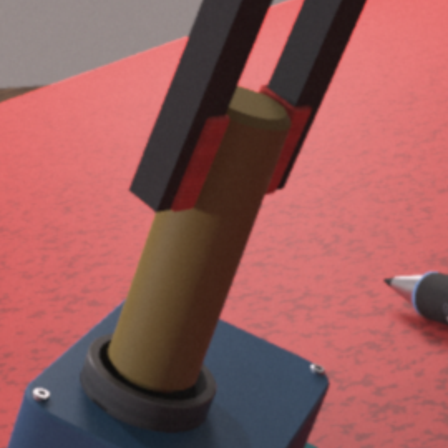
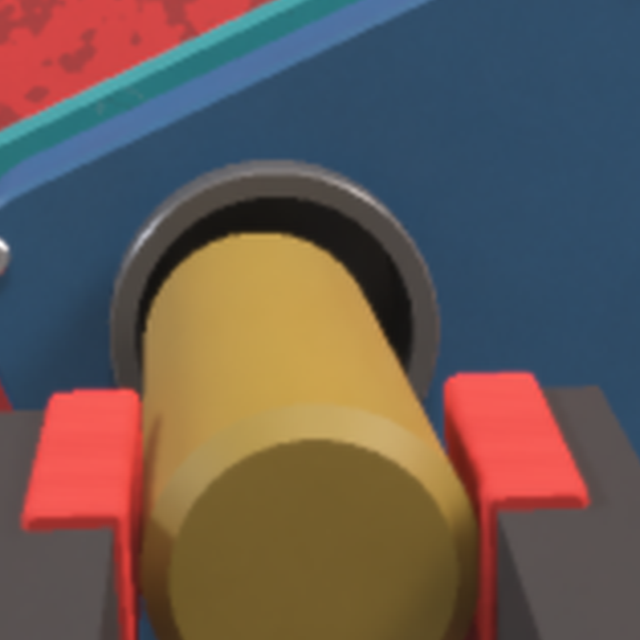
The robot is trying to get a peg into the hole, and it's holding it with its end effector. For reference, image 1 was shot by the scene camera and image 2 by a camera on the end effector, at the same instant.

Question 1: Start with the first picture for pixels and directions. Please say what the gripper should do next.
It's lined up and straight, so push it straight in.
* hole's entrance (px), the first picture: (153, 367)
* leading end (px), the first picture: (150, 369)
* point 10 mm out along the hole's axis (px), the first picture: (164, 335)
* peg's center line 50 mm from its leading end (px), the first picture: (211, 200)
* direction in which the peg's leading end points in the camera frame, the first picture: [-0.31, 0.88, 0.37]
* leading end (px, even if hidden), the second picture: (258, 343)
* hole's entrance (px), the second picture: (274, 336)
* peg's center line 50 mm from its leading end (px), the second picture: (288, 472)
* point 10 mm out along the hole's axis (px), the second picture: (280, 356)
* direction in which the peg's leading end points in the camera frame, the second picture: [-0.03, -0.24, 0.97]
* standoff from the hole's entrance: 0.2 mm
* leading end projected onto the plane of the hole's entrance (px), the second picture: (258, 343)
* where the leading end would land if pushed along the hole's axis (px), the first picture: (150, 370)
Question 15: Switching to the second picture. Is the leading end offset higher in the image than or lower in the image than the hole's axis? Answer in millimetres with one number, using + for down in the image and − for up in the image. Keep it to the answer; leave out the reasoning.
0.7
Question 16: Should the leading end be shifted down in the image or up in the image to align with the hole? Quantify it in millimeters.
up, 0.7 mm
